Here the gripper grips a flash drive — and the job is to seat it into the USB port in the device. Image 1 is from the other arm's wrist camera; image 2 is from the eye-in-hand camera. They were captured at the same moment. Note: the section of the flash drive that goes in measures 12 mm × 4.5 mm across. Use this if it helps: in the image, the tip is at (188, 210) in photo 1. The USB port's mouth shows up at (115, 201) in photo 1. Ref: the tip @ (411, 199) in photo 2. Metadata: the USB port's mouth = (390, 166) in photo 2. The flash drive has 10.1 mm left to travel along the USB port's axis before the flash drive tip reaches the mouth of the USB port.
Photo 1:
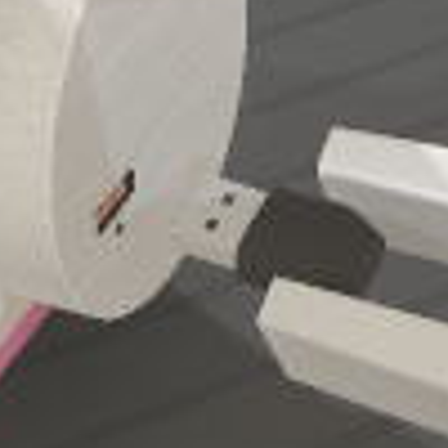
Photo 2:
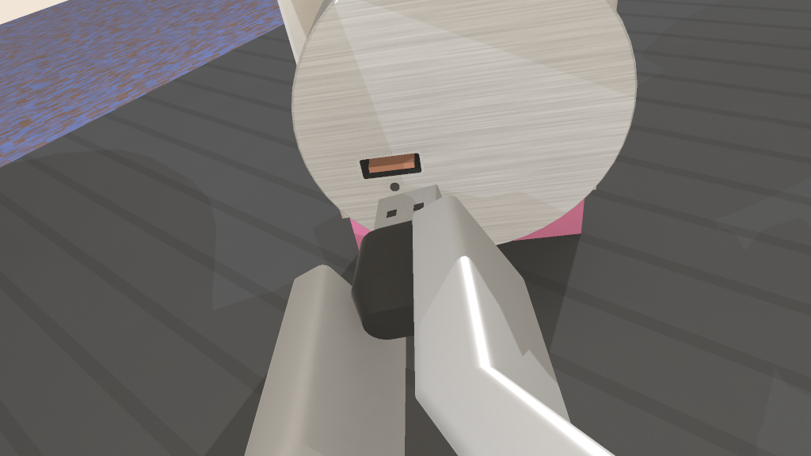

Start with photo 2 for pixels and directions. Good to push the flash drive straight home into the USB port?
Not yet. Swing the flash drive's rear end 3.6° right, pivoting on its tip. Turn it 12.4° clockwise, as seen from its rear end. Shift the flash drive 4.2 mm left and 0.9 mm to the near side. Then slide it straight in.
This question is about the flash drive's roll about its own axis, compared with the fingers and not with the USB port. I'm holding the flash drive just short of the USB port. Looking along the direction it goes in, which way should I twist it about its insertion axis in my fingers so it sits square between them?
Counterclockwise
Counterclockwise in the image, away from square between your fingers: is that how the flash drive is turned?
No
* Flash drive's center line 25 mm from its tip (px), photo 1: (338, 260)
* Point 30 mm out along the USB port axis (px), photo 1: (300, 251)
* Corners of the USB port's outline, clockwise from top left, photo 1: (132, 164), (135, 190), (97, 238), (94, 212)
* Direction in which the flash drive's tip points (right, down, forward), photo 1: [-0.90, -0.34, 0.29]
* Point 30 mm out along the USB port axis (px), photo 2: (385, 269)
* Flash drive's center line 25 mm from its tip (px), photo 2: (401, 299)
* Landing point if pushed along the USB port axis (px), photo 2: (411, 170)
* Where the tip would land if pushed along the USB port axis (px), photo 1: (128, 194)
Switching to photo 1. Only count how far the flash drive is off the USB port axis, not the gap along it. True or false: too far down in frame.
False
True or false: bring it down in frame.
True
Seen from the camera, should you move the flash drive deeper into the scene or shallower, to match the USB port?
Shallower
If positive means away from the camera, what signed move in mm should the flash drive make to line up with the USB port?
-4.1 mm
